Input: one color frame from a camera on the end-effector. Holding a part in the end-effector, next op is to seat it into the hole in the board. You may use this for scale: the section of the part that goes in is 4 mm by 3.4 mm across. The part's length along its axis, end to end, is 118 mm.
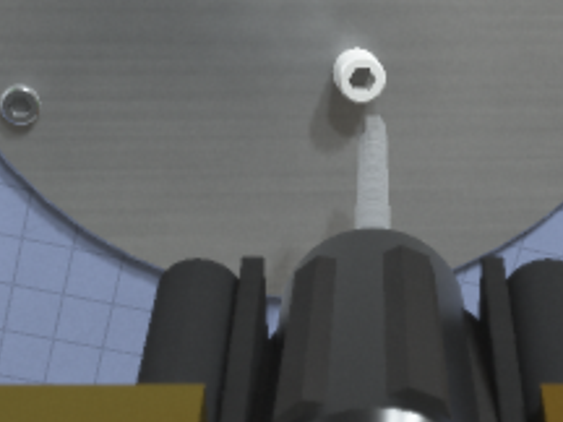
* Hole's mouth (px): x=362, y=80
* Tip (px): x=372, y=126
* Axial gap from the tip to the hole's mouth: 9.5 mm
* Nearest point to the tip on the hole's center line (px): x=372, y=94
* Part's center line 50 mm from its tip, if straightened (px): x=447, y=234
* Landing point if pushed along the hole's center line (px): x=362, y=111

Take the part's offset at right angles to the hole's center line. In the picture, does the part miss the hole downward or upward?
It misses downward in the picture.

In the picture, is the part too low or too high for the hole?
It's too low in the picture.

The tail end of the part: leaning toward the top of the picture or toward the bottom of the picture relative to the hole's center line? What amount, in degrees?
0°

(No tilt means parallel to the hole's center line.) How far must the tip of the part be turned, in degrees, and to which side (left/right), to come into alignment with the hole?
10 degrees, left

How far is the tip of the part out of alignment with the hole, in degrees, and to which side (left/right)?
10 degrees, right
